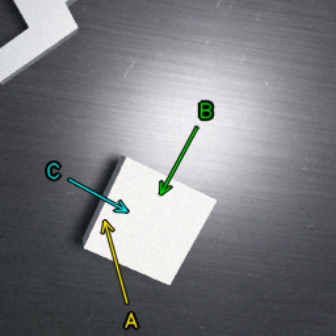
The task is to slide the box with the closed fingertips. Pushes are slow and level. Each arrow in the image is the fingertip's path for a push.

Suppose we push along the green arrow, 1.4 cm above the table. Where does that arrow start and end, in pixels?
From (196, 127) to (161, 193)

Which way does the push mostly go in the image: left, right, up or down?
down

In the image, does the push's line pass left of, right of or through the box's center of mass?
Through it

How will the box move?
It slides along with almost no turn.
